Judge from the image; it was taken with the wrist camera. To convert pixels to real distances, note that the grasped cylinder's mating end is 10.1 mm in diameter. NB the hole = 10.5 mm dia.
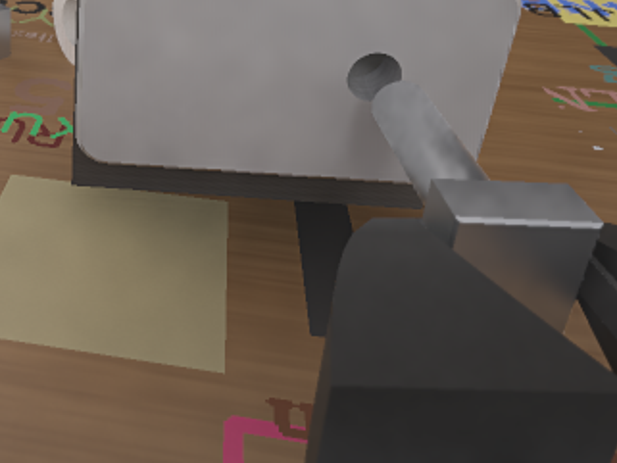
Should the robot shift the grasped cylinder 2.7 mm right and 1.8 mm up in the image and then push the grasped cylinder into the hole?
Not yet. That move goes the wrong way. Move the grasped cylinder 2.7 mm left and 1.8 mm up in the image. Then guide it straight in.
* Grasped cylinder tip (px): (399, 105)
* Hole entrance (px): (374, 77)
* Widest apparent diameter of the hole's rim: 56 px
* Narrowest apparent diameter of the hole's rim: 47 px
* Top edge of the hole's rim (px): (378, 53)
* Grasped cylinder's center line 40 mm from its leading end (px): (484, 234)
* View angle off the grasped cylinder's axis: 32°
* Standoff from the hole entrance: 8.3 mm
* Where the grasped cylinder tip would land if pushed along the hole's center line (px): (386, 86)
